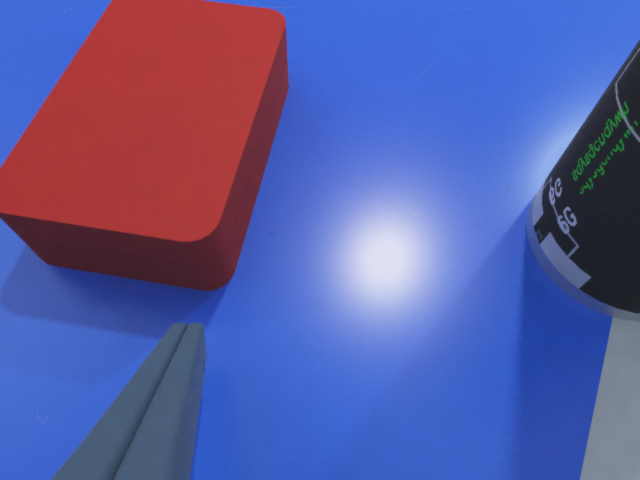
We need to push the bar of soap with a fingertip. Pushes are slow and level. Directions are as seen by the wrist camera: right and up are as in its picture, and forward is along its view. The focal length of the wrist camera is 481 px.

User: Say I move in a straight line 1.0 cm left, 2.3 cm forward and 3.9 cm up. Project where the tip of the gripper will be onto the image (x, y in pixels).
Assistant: (176, 187)

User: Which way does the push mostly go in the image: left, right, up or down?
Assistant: up

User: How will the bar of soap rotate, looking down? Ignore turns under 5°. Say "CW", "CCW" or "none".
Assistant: none

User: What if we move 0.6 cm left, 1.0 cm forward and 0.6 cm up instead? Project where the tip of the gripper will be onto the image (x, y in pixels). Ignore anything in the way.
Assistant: (177, 308)

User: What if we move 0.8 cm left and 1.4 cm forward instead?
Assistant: (173, 328)
